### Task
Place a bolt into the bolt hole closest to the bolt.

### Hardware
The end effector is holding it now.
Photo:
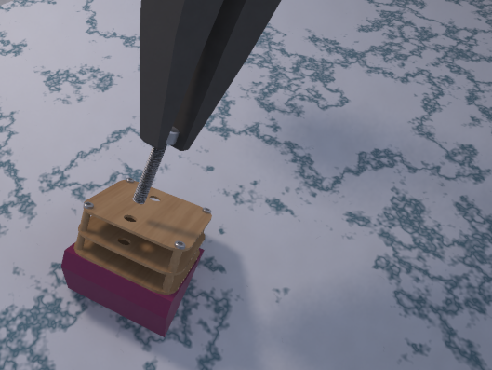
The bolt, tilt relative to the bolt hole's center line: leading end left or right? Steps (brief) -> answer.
Leading end at x=138, y=201
30 mm back along its center line: x=155, y=157
If it were straight, that would be at x=150, y=154
The difference has a component of 5.0 px right
At about 1.74 px/mm, that's 5.0 / 1.74 = 2.9 mm
Its back end leans asin(2.9 / 30) = 6° that way, so its leading end points left
Answer: left
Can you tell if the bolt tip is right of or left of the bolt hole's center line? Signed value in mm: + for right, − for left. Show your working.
Leading end at x=138, y=201, bolt hole at x=130, y=218
Gap along the axis ≈ 11.9 mm
Pushed straight in, it lands at x=133, y=218
Its miss has a component of 3.4 px right
Scale that way ≈ 1.65 px/mm
Offset = 3.4 / 1.65 = 2.1 mm
Answer: +2.1
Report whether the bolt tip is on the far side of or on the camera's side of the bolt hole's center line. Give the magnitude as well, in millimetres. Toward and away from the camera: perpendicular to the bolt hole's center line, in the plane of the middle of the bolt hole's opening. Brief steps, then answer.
Leading end at x=138, y=201, bolt hole at x=130, y=218
Gap along the axis ≈ 11.9 mm
Pushed straight in, it lands at x=133, y=218
Its miss has a component of 0.9 px away from the camera
Scale that way ≈ 0.72 px/mm
Offset = 0.9 / 0.72 = 1.2 mm
Answer: 1.2 mm to the far side
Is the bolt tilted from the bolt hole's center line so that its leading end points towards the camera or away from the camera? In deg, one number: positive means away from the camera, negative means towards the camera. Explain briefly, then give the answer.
Leading end at x=138, y=201
30 mm back along its center line: x=155, y=157
If it were straight, that would be at x=150, y=154
The difference has a component of 0.7 px towards the camera
At about 0.51 px/mm, that's 0.7 / 0.51 = 1.4 mm
Its back end leans asin(1.4 / 30) = 3° that way, so its leading end points away from the camera
Answer: +3
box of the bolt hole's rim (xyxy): [123, 215, 137, 221]
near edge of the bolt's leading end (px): x=137, y=203
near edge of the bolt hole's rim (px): x=129, y=221
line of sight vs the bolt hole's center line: 64°
